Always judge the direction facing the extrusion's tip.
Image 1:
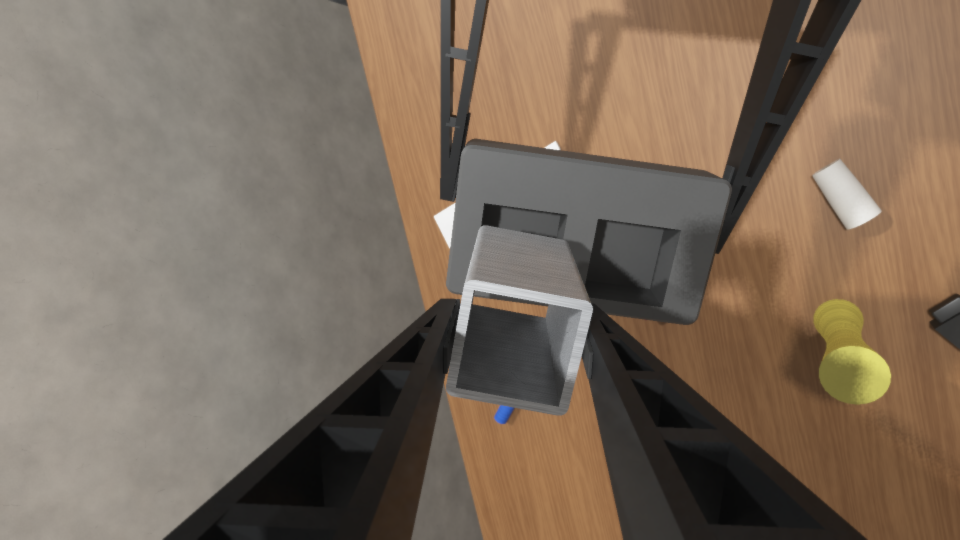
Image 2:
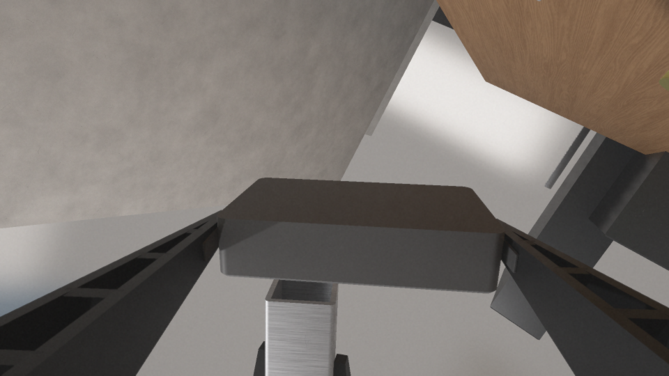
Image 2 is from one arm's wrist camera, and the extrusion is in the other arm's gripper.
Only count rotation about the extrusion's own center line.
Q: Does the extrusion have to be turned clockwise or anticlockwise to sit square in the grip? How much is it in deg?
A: clockwise, 9 deg
